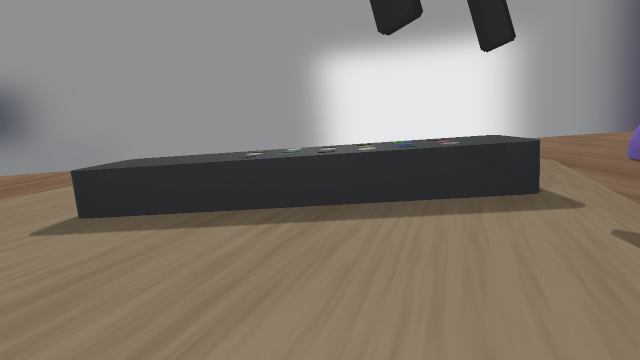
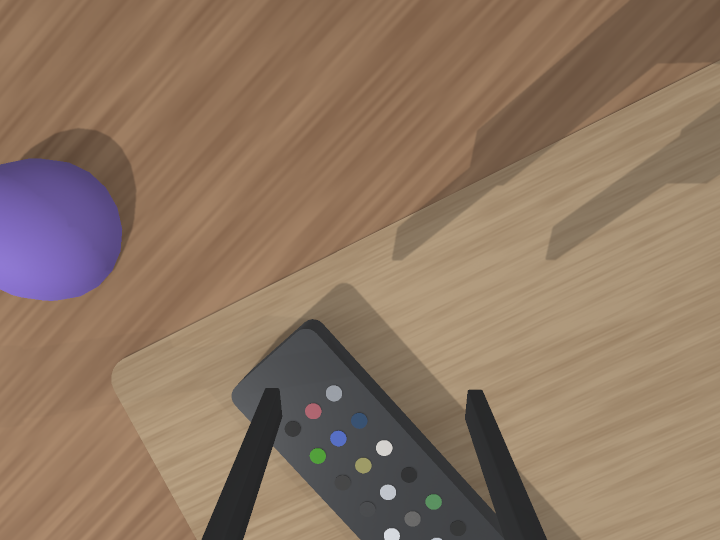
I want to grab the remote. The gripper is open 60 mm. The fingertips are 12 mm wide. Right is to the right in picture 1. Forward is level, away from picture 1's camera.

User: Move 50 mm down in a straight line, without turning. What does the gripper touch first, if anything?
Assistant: The remote
